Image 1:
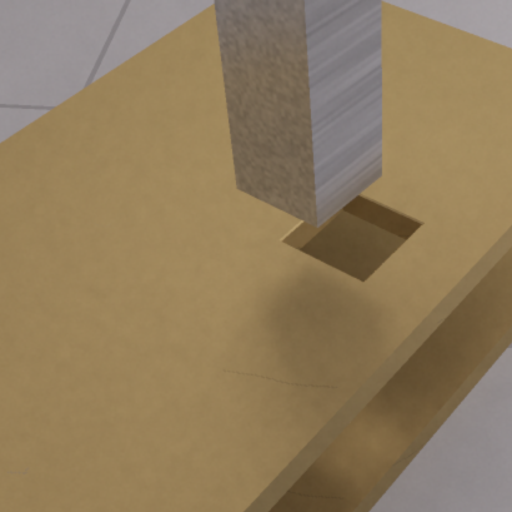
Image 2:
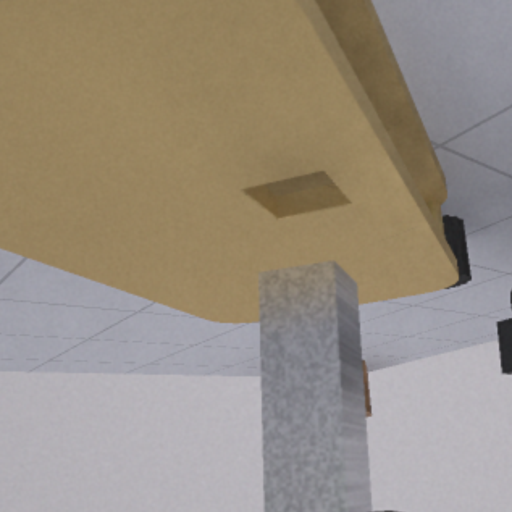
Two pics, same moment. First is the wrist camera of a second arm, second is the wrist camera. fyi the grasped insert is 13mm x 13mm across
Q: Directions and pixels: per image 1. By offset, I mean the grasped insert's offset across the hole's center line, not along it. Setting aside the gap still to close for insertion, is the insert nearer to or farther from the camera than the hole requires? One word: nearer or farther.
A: nearer
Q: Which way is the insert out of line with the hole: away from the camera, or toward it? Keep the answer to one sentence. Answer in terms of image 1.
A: It is out of line toward the camera.
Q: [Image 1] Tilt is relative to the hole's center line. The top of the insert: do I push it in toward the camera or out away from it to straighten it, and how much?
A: In toward the camera, 2 degrees
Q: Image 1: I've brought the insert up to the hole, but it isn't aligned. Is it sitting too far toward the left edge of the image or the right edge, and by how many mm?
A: The left edge, 5.2 mm
